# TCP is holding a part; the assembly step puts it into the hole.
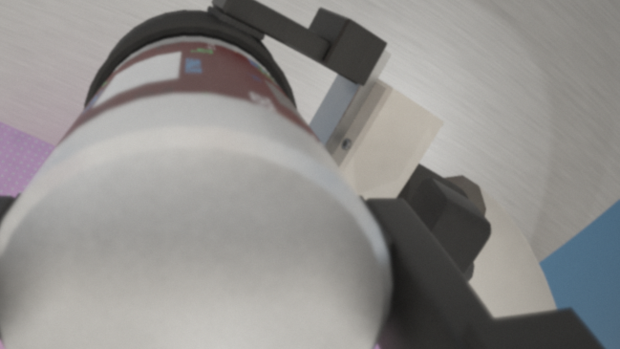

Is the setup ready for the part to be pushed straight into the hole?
Yes. It's lined up and straight, so slide it straight in.

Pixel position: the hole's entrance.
(190, 131)

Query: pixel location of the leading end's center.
(190, 133)

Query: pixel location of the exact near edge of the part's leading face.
(190, 42)

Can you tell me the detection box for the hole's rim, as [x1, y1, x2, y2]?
[93, 33, 286, 217]

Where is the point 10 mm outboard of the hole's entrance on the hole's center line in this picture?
(190, 141)

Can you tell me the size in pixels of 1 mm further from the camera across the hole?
2.8

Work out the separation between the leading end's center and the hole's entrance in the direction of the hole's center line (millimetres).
2.7

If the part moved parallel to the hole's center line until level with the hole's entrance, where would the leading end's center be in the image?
(190, 131)
